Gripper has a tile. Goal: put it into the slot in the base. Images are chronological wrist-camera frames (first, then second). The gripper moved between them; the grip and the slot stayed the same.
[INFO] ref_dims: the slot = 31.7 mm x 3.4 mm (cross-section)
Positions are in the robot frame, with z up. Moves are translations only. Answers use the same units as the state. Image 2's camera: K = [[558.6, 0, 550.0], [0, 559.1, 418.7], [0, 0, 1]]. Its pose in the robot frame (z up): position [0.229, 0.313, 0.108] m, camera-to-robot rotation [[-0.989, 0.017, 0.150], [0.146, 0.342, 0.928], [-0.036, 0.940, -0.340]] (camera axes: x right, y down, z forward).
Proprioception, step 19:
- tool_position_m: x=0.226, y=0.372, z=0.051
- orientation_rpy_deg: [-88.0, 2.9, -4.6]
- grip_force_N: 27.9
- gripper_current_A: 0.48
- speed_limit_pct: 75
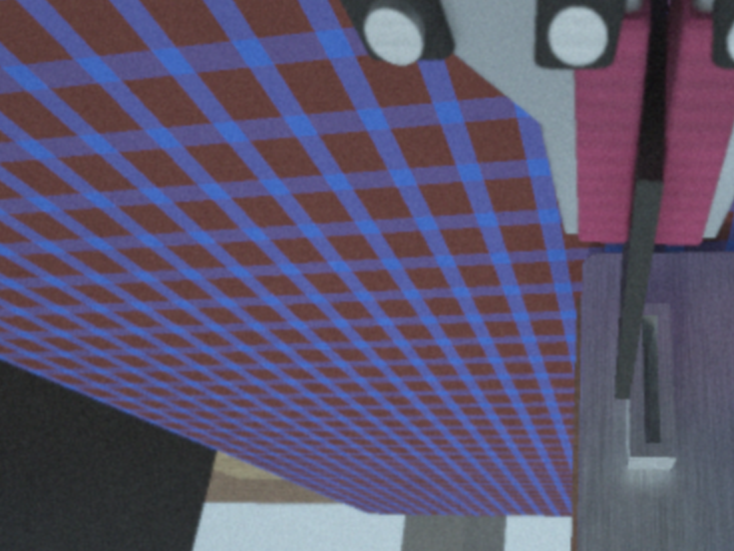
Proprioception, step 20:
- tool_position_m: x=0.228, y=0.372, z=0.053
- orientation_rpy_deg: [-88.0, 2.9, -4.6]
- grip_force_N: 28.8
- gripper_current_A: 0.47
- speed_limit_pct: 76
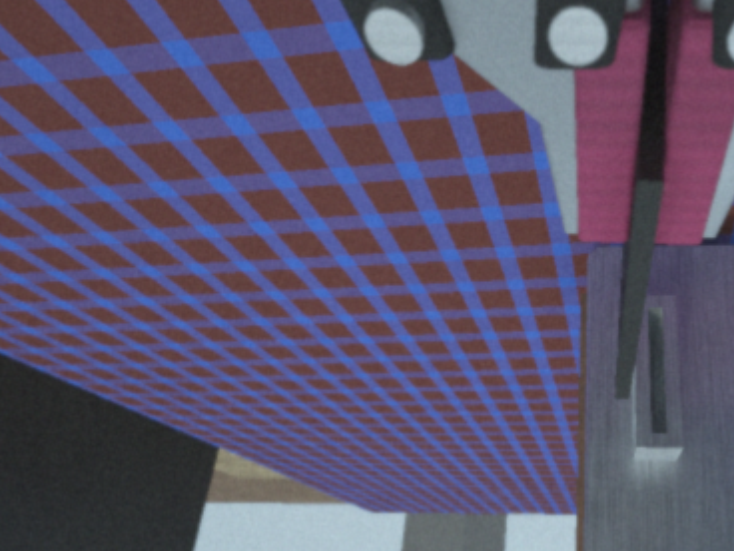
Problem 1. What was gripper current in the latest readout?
0.47 A

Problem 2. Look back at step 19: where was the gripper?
x=0.226, y=0.372, z=0.051
